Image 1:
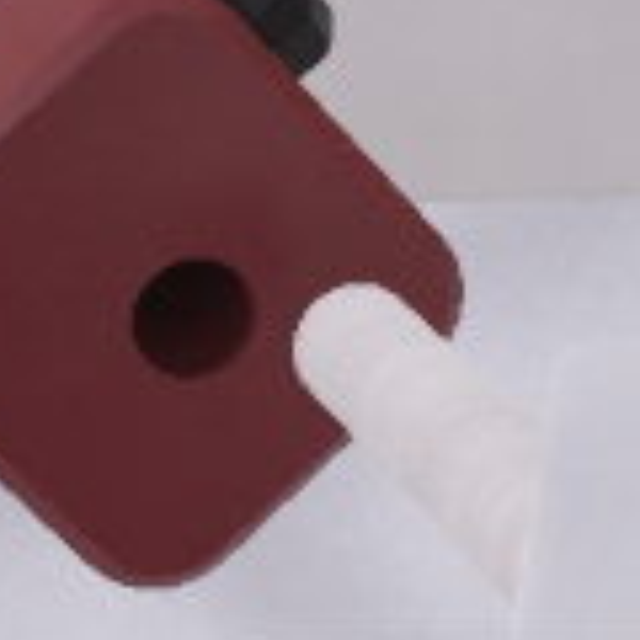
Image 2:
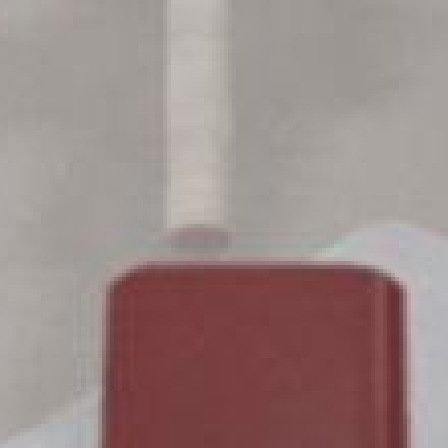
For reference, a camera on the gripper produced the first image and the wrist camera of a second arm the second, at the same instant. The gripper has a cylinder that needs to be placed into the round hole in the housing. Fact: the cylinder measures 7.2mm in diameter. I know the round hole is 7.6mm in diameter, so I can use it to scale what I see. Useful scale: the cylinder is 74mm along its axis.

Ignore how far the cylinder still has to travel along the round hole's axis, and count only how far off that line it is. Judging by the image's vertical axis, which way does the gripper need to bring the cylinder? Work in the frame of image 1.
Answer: Down
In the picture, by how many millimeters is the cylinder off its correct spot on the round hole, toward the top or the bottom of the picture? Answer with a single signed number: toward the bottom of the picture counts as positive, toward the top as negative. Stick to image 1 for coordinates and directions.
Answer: -1.4 mm
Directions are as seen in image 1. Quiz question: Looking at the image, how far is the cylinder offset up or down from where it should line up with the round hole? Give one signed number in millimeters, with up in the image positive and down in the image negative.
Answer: +1.4 mm
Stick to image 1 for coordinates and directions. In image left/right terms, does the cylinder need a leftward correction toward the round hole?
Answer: Yes
